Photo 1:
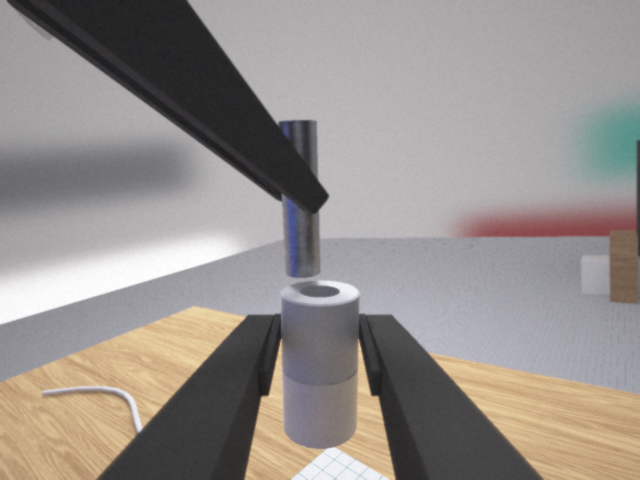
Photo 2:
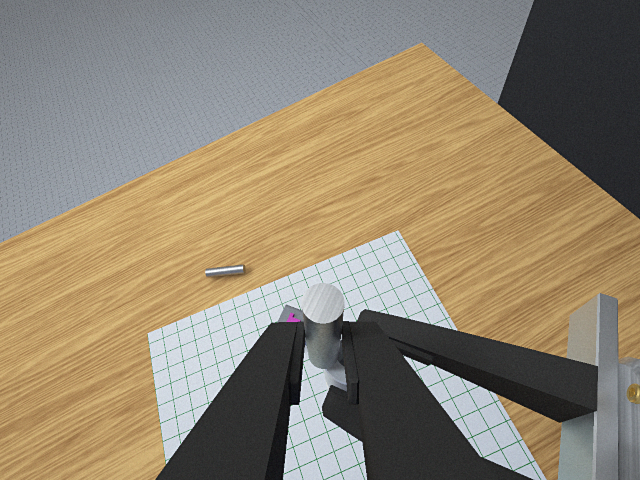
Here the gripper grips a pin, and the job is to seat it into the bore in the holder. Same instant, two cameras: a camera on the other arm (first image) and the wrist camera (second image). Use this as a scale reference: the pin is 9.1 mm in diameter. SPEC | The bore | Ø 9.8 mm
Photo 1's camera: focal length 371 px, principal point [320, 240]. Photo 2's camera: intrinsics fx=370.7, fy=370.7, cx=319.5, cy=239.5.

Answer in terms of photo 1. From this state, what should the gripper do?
Swing the pin's back end 4 degrees away from the camera, pivoting on its tip. Shift the pin 4.2 mm right and 7.3 mm toward the camera. Then push it straight in.
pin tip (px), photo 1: [303, 272]
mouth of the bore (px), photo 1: [319, 291]
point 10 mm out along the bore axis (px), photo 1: [319, 250]
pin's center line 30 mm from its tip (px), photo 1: [298, 152]
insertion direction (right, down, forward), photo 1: [0.00, 0.99, 0.17]
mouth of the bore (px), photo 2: [351, 352]
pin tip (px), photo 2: [323, 353]
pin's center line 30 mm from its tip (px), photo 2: [323, 315]
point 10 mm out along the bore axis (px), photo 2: [351, 340]
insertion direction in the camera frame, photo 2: [0.07, 0.58, 0.81]
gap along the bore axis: 2.9 mm
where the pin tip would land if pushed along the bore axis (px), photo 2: [324, 356]
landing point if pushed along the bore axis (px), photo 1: [303, 282]
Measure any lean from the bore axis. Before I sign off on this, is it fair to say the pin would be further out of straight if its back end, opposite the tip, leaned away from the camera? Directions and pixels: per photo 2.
No
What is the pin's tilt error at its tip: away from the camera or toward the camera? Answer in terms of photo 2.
The tip is off by 3° away from the camera.
